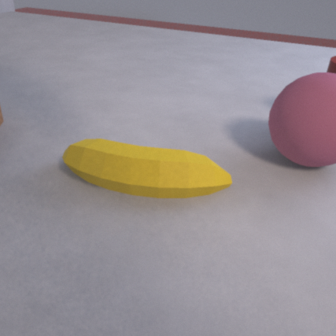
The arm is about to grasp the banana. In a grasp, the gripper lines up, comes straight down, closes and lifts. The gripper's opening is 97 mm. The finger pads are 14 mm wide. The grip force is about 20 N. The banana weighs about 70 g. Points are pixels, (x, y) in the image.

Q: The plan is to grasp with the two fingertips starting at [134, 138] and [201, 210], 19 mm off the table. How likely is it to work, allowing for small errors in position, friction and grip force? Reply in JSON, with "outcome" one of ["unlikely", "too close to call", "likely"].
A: {"outcome": "unlikely"}
